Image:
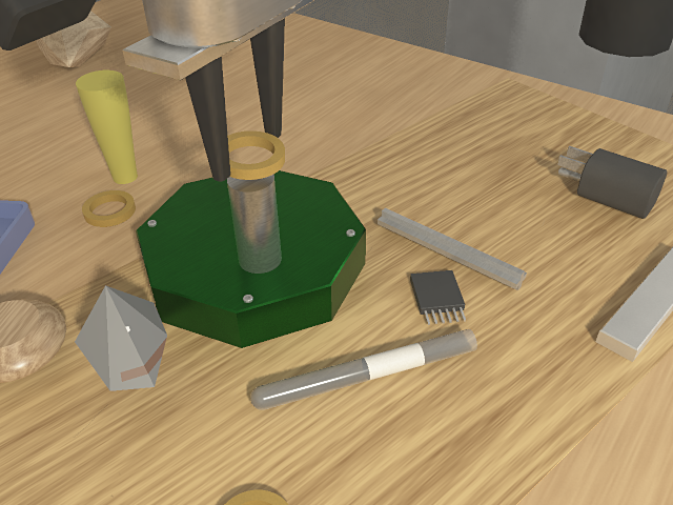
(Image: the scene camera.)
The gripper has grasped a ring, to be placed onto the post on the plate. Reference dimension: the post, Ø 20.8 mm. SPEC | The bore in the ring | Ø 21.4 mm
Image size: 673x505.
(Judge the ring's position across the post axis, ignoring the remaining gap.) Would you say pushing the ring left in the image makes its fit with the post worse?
No

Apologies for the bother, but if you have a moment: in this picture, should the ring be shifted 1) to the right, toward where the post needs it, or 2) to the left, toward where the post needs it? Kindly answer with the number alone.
2

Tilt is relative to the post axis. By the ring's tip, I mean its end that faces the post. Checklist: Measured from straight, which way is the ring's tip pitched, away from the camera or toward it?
The tip is pitched 2° away from the camera.

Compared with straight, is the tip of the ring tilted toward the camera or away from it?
The tip is tilted 2° away from the camera.

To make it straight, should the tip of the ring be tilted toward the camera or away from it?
The tip should be tilted 2° toward the camera.

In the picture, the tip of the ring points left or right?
left

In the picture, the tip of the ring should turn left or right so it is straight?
right

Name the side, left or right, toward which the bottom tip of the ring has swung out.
left
